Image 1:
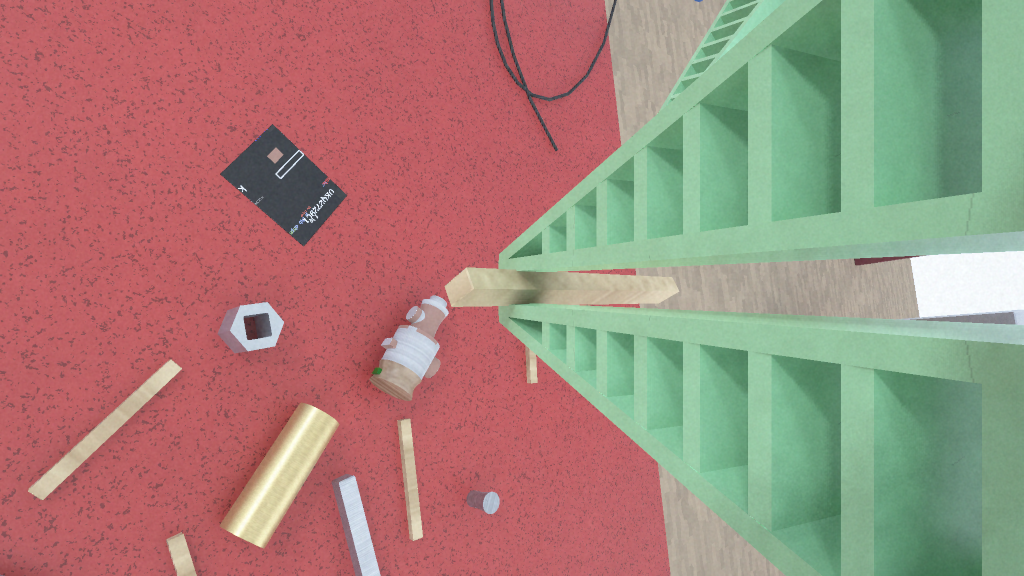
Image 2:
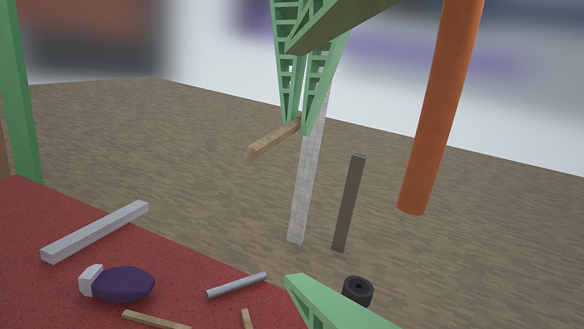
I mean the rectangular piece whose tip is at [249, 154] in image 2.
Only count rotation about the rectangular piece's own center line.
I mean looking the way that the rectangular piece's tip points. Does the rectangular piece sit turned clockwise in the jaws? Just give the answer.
No
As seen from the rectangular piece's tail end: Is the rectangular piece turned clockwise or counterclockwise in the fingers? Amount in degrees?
28 degrees counterclockwise
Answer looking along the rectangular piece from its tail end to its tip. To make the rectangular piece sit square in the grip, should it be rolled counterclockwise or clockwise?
Clockwise
